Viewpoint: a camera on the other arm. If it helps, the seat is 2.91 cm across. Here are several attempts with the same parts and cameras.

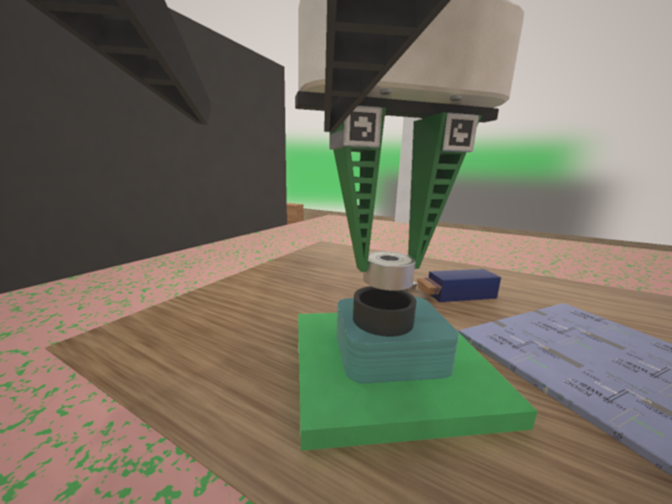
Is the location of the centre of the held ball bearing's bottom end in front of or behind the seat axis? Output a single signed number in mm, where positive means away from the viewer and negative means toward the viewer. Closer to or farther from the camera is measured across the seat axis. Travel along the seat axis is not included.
4
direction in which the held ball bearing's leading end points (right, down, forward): [-0.02, 0.96, 0.27]

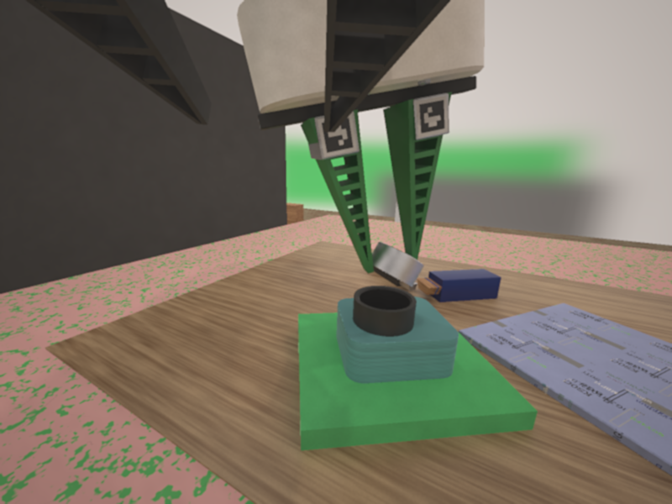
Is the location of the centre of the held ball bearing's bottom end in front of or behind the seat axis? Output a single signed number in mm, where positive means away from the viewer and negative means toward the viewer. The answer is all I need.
2
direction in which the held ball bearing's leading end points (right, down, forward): [-0.49, 0.87, 0.02]

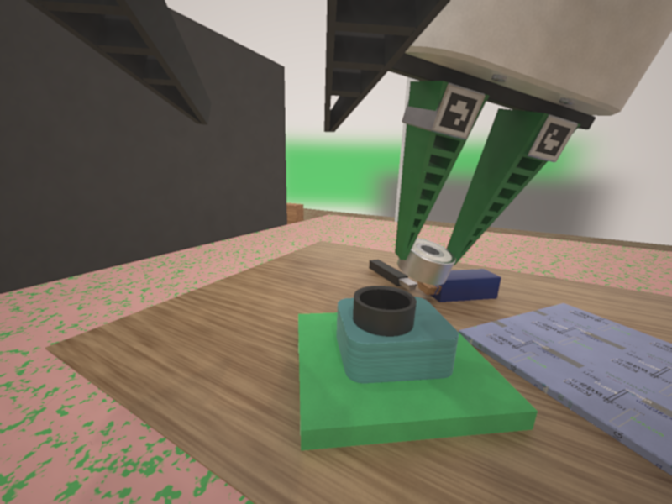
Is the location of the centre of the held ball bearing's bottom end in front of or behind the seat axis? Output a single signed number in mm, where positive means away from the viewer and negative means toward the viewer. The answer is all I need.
10
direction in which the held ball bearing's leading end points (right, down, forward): [-0.23, 0.86, 0.45]

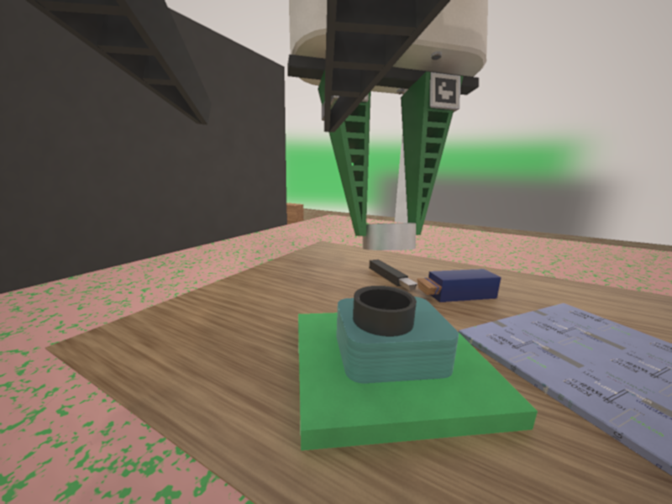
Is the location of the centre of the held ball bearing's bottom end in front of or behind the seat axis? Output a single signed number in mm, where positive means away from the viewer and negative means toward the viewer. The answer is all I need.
0
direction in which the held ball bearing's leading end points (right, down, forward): [0.02, 1.00, 0.07]

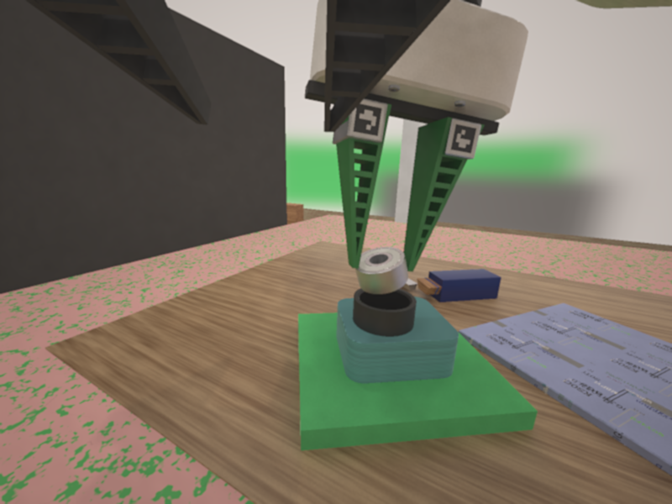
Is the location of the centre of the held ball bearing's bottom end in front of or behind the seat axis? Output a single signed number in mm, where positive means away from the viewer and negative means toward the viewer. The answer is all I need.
3
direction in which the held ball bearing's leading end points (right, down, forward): [0.26, 0.87, 0.43]

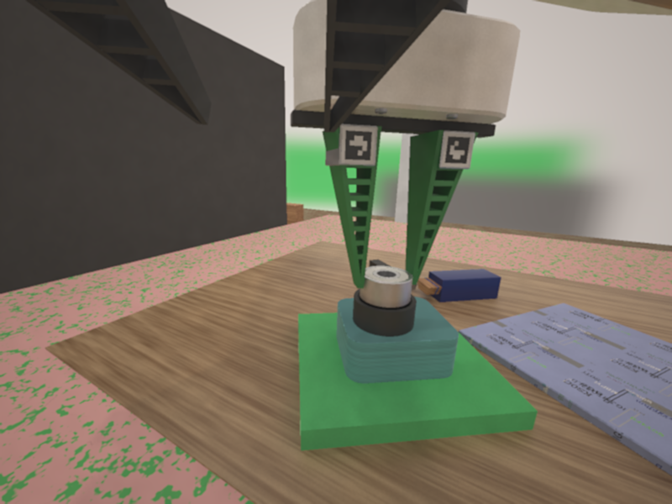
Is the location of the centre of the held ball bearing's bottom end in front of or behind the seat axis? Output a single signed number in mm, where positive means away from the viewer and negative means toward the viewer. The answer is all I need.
0
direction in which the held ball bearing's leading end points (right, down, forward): [-0.02, 0.96, 0.27]

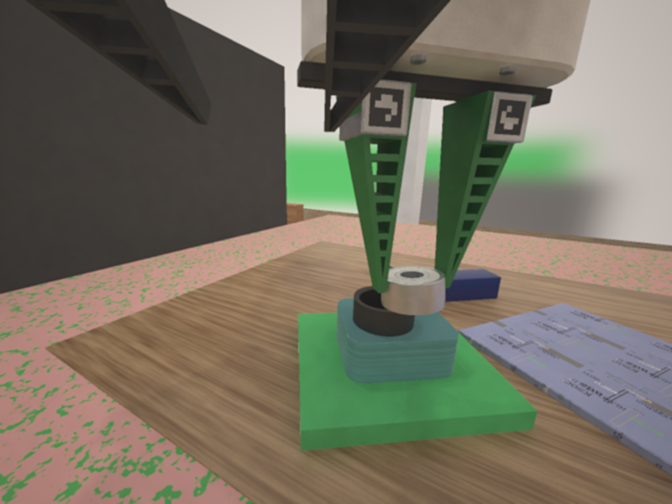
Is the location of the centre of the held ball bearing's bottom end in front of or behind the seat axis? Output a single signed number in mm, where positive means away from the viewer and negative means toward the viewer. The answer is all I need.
-25
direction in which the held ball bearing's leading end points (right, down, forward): [0.07, 0.98, 0.21]

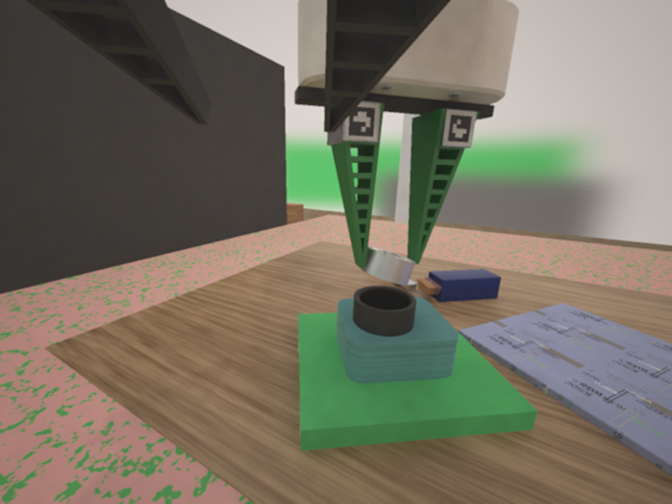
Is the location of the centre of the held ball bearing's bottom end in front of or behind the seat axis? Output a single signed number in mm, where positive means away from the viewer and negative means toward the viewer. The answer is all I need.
4
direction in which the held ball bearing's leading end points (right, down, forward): [-0.30, 0.95, 0.12]
